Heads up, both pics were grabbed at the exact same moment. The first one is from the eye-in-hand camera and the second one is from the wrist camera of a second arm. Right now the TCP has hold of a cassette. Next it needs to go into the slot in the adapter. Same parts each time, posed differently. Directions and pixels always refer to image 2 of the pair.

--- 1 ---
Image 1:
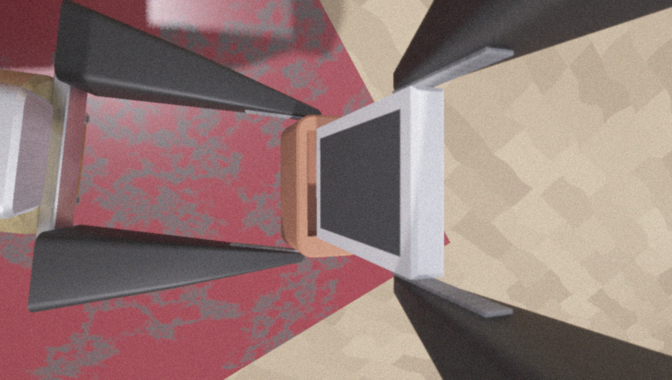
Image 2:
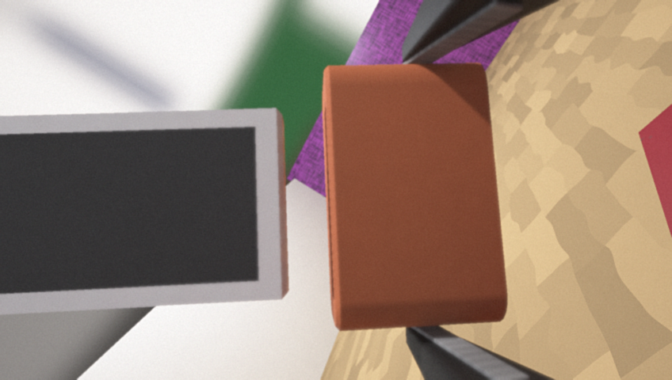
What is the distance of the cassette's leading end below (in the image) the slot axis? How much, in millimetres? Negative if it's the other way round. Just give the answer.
0.0
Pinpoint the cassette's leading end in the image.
(285, 202)
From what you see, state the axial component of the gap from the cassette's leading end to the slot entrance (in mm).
8.5 mm

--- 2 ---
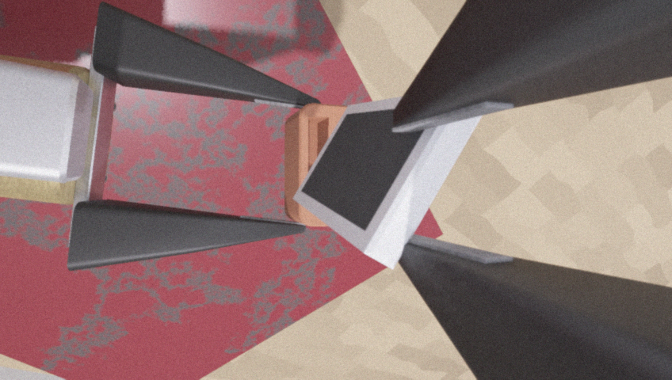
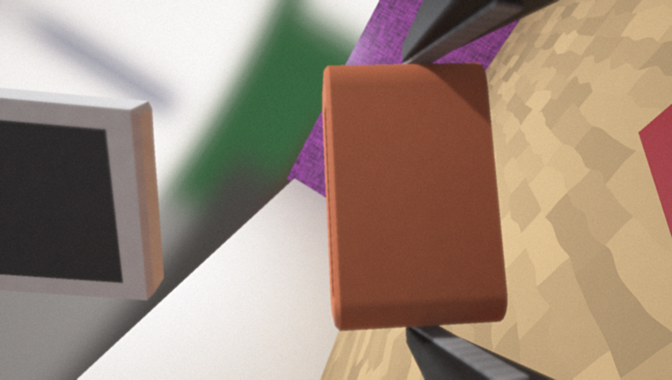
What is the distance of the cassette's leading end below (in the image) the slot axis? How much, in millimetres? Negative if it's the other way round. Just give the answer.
-0.4
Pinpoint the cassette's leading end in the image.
(153, 205)
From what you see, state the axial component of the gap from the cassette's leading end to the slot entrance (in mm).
31.5 mm

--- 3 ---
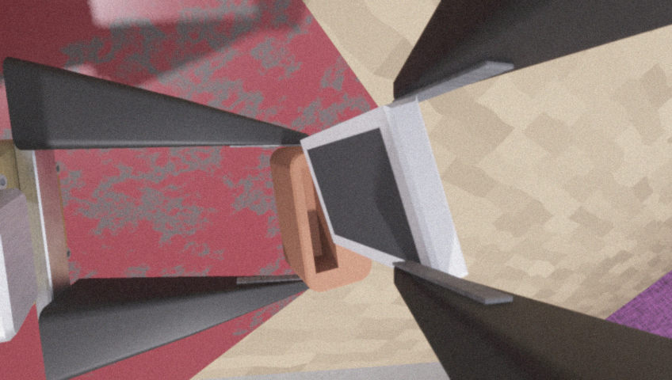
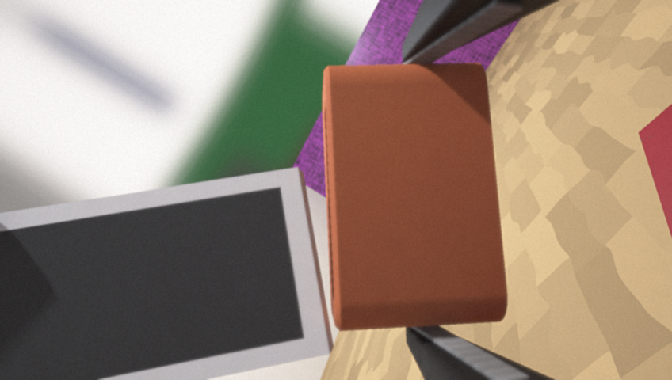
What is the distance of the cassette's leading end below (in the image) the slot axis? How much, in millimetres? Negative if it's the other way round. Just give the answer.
10.8
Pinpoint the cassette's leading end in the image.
(317, 256)
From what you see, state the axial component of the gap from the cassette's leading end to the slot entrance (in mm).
2.7 mm

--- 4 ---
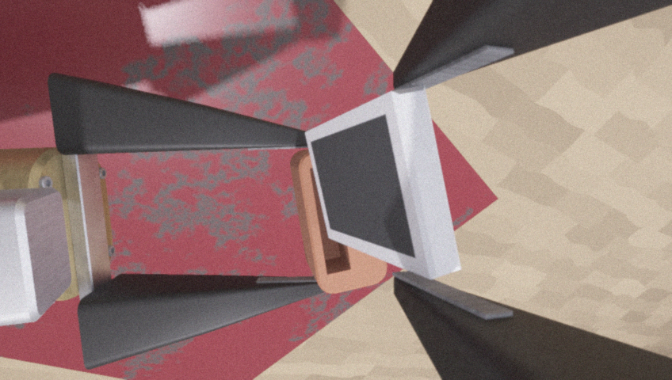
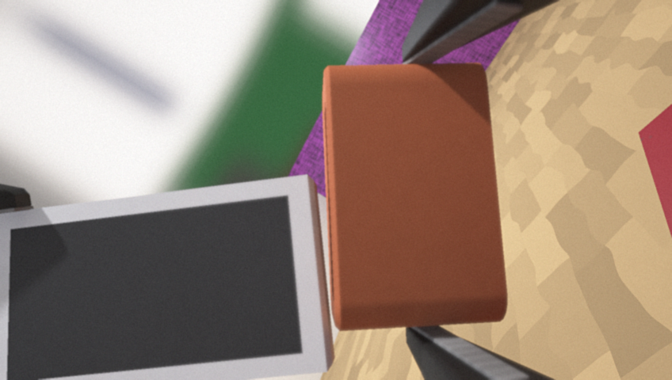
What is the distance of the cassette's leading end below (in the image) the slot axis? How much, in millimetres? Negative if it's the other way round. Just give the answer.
12.9
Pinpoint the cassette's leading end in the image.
(324, 268)
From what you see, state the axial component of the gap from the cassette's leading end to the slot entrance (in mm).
1.5 mm

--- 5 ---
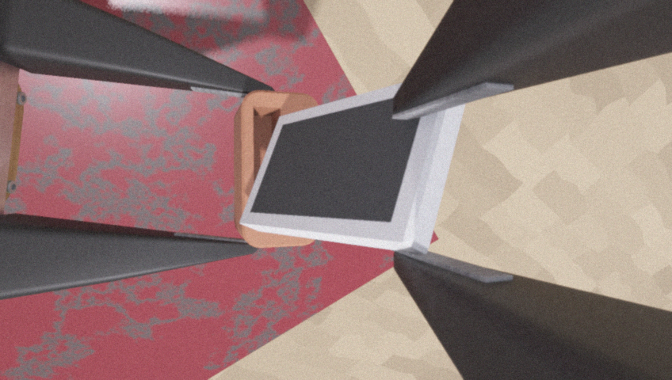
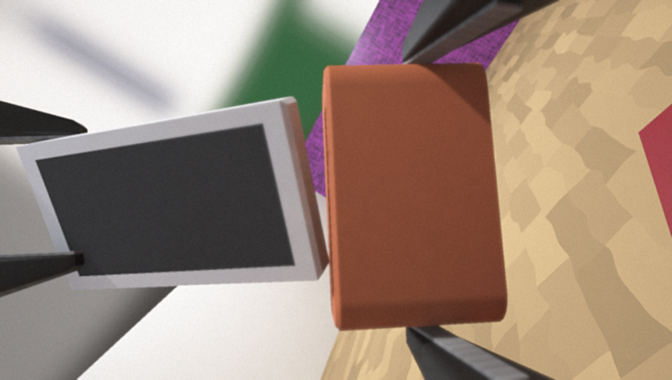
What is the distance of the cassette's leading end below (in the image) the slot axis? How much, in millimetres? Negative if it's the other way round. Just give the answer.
-2.3
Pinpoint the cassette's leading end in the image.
(310, 189)
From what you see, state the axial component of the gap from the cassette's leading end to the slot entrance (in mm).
3.6 mm
